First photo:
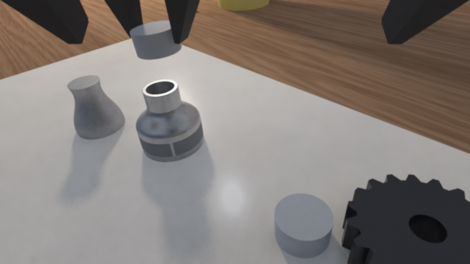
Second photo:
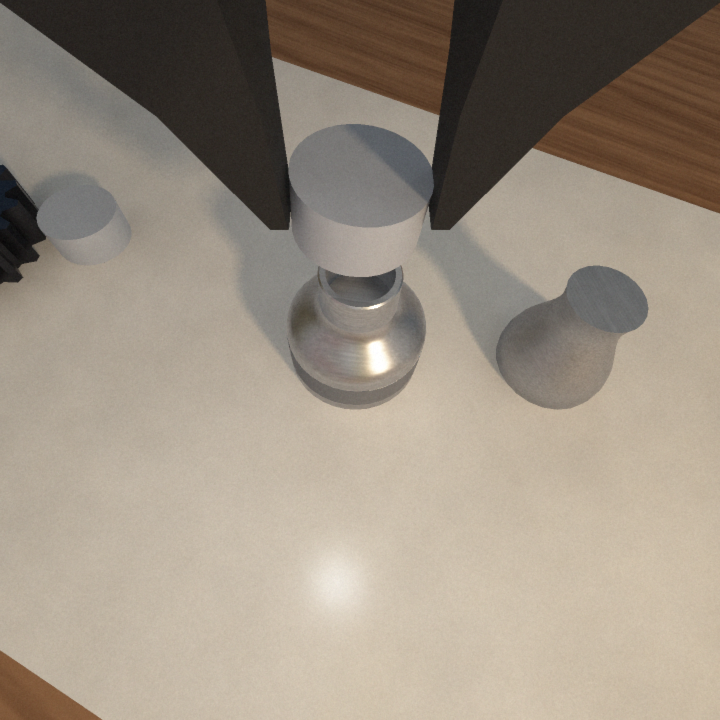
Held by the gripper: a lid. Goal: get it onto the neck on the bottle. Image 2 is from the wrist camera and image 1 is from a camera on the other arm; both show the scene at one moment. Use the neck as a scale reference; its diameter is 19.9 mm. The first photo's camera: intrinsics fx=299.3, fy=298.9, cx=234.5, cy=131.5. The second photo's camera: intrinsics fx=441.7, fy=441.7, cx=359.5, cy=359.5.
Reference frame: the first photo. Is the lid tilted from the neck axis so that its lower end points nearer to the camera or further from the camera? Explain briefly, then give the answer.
If it were straight, the lid would be seen about 70° from end-on
It's seen about 72° from end-on
Its top leans 72 - 70 = 2° further from the camera, so its lower end points nearer to the camera
Final answer: nearer
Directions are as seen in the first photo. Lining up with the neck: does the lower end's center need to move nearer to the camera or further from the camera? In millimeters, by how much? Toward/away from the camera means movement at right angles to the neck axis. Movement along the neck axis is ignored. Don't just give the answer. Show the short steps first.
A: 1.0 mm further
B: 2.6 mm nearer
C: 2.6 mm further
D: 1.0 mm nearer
The first photo: lower end at (159, 51), neck at (160, 87)
The second photo: lower end at (355, 226), neck at (360, 272)
Let g be the gap along the axis, d the offset away from the first photo's camera, and s the offset to the right in the first photo
s ≈ 4.4 mm
In the first photo it looks 18.5 mm out along the axis: 0.9 g + 0.44 d - 0.01 s = 18.5
In the second photo it looks 8.2 mm out along the axis: 0.62 g - 0.59 d - 0.52 s = 8.2
Solving: g = 19.4 mm, d = 2.6 mm
Final answer: B
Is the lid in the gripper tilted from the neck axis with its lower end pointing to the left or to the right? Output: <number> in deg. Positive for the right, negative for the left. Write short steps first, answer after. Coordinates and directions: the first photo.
Lower end at (159, 51)
10 mm back along its center line: (154, 32)
If it were straight, that would be at (155, 32)
The difference has a component of 0.8 px to the left
At about 2.01 px/mm, that's 0.8 / 2.01 = 0.4 mm
Its top leans asin(0.4 / 10) = 2° that way, so its lower end points to the right
Final answer: 2
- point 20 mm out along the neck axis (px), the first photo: (151, 53)
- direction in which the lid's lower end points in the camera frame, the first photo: [0.12, 0.81, 0.57]
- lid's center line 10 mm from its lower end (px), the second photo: (360, 183)
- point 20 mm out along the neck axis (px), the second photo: (365, 206)
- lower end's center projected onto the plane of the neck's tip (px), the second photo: (352, 288)
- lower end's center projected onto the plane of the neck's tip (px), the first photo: (167, 84)
